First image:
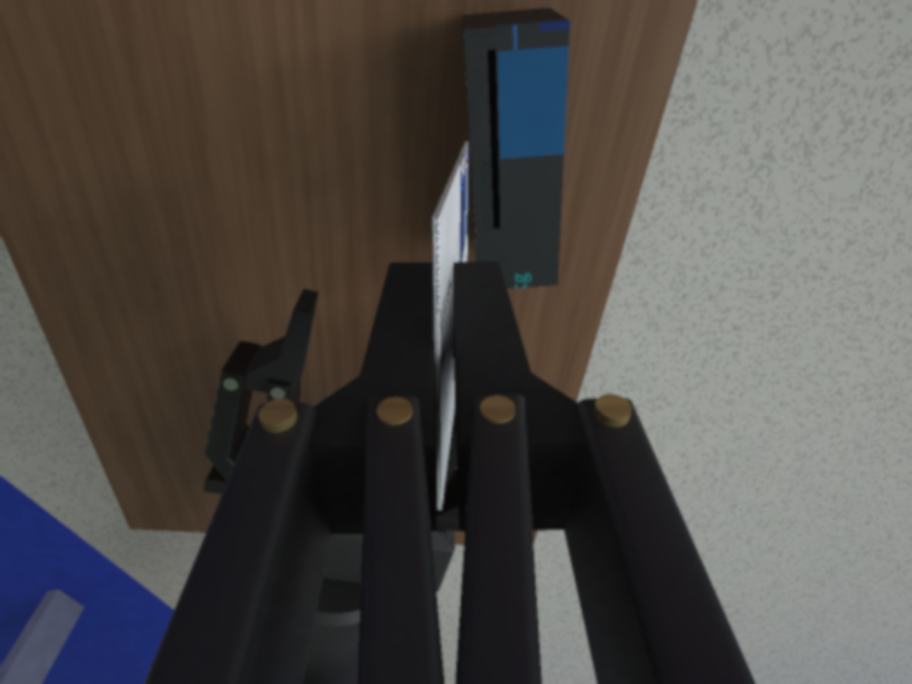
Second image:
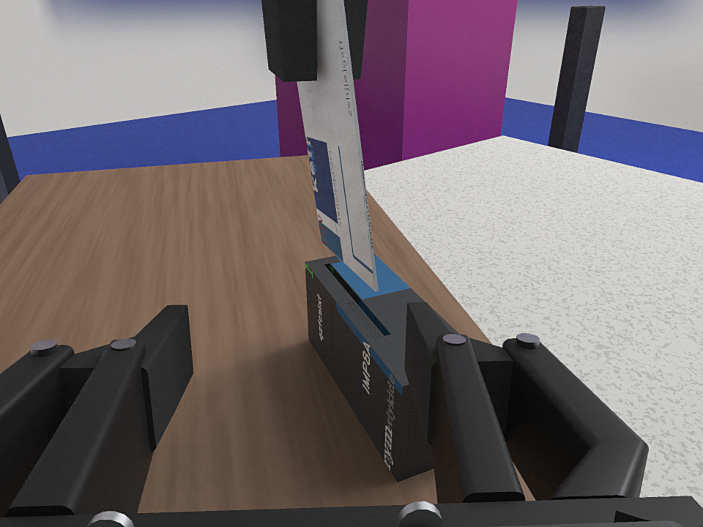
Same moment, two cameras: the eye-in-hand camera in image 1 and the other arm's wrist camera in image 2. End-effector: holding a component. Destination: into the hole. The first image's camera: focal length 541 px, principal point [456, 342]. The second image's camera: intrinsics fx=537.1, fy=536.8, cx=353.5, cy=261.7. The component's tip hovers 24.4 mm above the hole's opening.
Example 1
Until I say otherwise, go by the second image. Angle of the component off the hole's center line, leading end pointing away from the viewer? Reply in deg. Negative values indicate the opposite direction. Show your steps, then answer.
If it were straight, the component would be seen about 62° from end-on
It's seen about 70° from end-on
Its back end leans 70 - 62 = 8° away from the viewer, so its leading end points toward the viewer
So: -8
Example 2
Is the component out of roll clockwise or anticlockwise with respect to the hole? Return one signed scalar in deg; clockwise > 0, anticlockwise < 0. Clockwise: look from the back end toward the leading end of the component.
4
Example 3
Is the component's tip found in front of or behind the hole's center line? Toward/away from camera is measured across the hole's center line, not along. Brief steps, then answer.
The second image: leading end at [346, 263], hole at [353, 295]
The first image: leading end at [465, 236], hole at [494, 147]
Let g be the gap along the axis, d the offset away from the second image's camera, and s the offset to the right in the second image
s ≈ -2.7 mm
In the second image it looks 10.1 mm out along the axis: 0.86 g + 0.51 d = 10.1
In the first image it looks 22.5 mm out along the axis: 0.29 g - 0.8 d + 0.53 s = 22.5
Solving: g = 24.3 mm, d = -21.1 mm
So: In front
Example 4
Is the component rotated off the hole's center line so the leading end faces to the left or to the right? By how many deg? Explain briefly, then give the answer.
Leading end at [346, 263]
50 mm back along its center line: [323, 100]
If it were straight, that would be at [344, 101]
The difference has a component of 22.2 px to the left
At about 3.58 px/mm, that's 22.2 / 3.58 = 6.2 mm
Its back end leans asin(6.2 / 50) = 7° that way, so its leading end points to the right
So: Right, 7°
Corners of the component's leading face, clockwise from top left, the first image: [465, 146], [468, 146], [466, 313], [463, 313]
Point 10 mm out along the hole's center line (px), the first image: [496, 157]
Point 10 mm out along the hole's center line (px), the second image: [353, 271]
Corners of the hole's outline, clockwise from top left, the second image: [324, 264], [329, 263], [391, 334], [384, 336]
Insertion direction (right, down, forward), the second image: [0.00, 0.89, 0.46]
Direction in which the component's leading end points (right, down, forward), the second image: [0.13, 0.93, 0.34]
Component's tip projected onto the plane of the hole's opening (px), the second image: [346, 327]
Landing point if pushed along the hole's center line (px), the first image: [464, 204]
